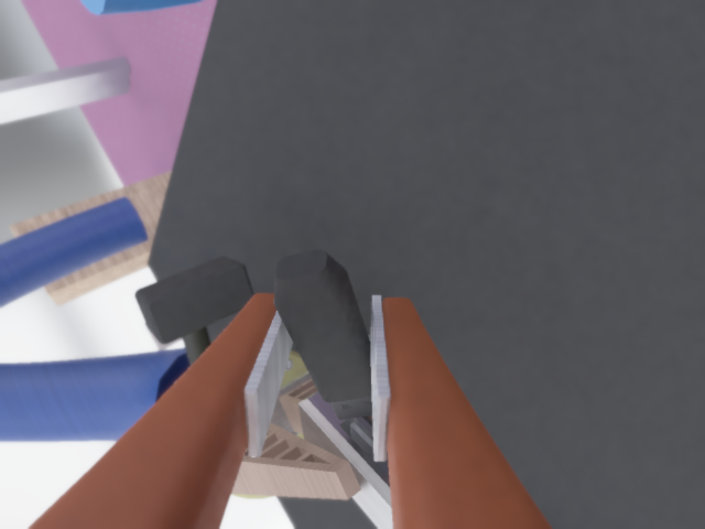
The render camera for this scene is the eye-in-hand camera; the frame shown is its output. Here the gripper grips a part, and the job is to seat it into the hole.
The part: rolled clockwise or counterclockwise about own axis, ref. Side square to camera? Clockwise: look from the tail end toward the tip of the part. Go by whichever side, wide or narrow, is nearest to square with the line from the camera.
clockwise
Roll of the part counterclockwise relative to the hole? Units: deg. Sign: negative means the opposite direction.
51.4
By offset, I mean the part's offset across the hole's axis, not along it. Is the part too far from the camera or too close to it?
Too far from the camera, by 1.9 mm.
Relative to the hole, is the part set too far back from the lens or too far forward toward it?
Too far back from the lens, 1.9 mm.
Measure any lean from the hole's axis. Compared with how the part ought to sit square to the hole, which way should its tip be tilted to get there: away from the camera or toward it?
Toward it
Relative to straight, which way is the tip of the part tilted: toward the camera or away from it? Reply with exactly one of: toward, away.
away
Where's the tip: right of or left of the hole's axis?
right
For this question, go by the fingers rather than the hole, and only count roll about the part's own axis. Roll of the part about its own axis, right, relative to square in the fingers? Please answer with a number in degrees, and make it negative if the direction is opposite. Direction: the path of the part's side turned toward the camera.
2.8
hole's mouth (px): (360,435)
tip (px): (361,409)
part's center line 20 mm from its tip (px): (342,362)
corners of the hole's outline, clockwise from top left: (338,424), (352,415), (383,445), (368,456)
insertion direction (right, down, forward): [0.04, 0.84, 0.54]
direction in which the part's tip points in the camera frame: [0.23, 0.73, 0.64]
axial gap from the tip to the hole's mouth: 7.6 mm
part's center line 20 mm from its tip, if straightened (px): (358,351)
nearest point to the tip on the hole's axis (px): (359,415)
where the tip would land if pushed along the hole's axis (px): (362,428)
